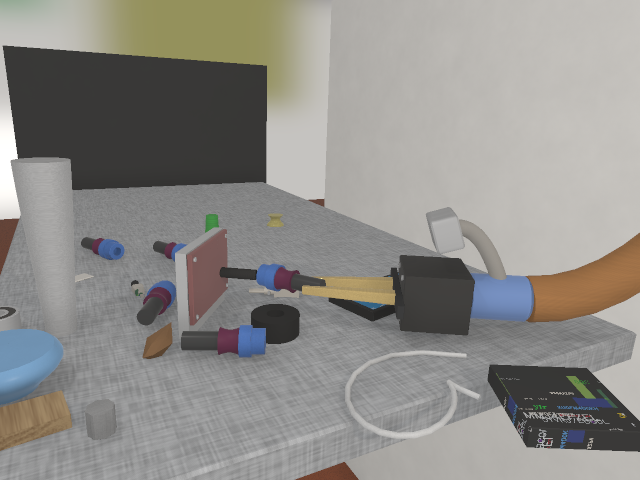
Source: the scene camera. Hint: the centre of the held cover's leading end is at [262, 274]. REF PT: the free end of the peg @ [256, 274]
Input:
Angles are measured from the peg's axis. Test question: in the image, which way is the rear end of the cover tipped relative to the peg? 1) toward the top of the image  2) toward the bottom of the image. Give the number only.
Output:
2

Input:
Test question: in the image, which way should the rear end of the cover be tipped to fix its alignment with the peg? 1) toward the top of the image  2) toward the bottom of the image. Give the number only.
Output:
1

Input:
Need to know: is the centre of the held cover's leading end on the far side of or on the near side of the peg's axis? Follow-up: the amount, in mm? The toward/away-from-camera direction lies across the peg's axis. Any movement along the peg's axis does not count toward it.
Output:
Can't tell exactly from this view: probably between 9.0 mm to the near side and 8.0 mm to the far side. A closer look or another angle would help.

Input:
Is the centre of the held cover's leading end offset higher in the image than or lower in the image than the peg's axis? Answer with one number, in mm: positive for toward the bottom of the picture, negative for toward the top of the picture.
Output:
-0.9

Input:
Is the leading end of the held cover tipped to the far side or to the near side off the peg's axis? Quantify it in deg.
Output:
17° to the far side

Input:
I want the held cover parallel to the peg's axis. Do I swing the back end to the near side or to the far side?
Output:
far side

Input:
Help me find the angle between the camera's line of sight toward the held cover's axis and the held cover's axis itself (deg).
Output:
60

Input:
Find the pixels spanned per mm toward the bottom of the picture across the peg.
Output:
1.0

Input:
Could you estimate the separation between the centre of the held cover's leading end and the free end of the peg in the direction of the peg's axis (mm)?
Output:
4.2

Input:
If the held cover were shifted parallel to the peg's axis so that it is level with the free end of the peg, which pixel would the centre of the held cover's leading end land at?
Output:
[257, 274]

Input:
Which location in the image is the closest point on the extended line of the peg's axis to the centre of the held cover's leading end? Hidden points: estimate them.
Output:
[260, 275]
